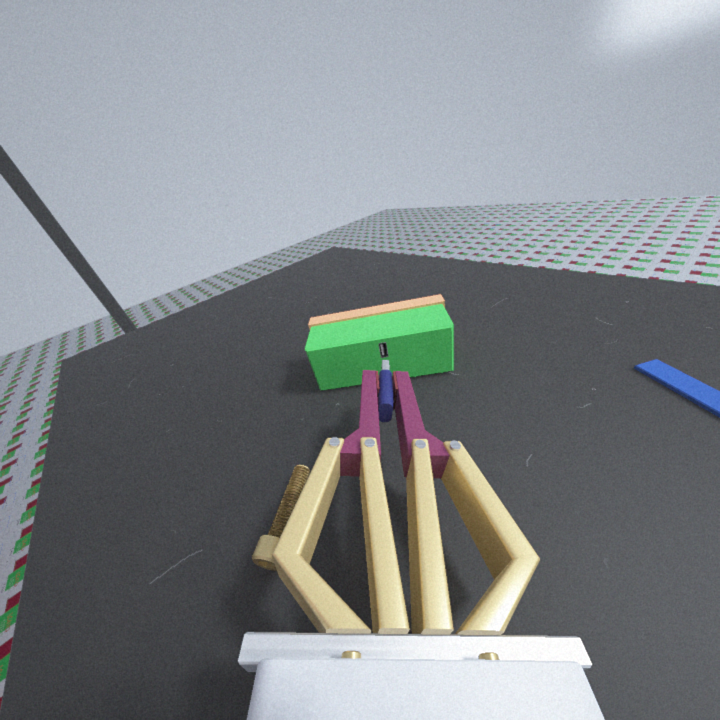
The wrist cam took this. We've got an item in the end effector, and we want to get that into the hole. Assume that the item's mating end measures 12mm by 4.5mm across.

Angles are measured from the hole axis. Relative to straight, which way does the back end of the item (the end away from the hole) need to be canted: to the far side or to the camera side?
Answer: Far side
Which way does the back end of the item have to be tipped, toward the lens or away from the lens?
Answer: Away from the lens
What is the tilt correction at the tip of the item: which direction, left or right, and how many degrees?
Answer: Left, 3.2°
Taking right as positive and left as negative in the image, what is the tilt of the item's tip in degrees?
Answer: 3.2°
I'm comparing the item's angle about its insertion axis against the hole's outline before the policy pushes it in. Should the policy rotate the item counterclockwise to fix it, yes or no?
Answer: Yes.
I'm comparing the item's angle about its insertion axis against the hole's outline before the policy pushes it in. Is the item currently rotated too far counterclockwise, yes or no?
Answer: No.
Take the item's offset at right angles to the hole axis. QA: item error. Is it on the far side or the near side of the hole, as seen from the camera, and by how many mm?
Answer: Near side, 4.5 mm
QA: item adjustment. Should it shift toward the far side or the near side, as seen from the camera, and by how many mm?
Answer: Far side, 4.5 mm
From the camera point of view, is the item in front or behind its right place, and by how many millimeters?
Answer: In front, 4.5 mm
